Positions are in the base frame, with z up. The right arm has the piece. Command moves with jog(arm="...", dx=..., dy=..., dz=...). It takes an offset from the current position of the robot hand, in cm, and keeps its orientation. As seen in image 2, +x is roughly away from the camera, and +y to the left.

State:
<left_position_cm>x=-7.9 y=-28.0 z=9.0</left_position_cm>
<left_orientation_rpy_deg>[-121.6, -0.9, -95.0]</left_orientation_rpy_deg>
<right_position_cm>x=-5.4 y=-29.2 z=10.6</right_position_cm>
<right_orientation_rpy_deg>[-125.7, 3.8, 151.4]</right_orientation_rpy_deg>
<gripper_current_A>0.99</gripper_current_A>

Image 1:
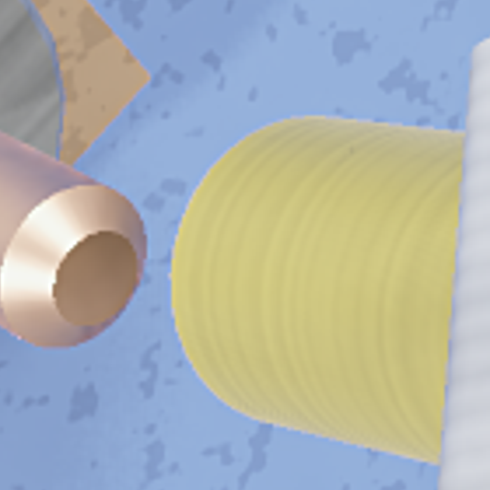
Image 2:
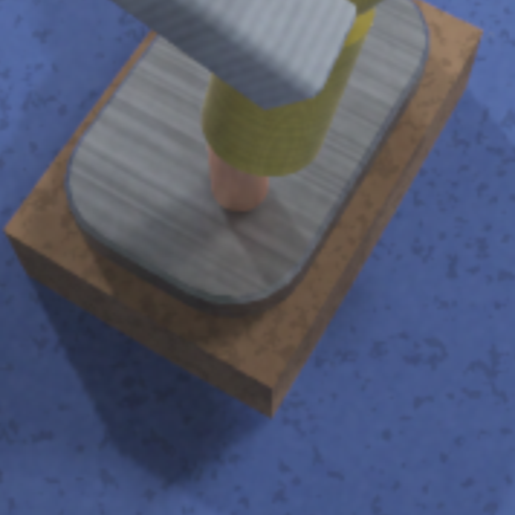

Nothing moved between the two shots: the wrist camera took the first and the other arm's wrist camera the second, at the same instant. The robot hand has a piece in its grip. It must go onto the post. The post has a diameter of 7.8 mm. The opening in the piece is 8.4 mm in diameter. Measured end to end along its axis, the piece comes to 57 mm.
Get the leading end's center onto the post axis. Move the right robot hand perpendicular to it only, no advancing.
jog(arm="right", dx=0.6, dy=0.3, dz=0.0)
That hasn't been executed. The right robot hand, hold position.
jog(arm="right", dx=0.0, dy=0.0, dz=0.0)
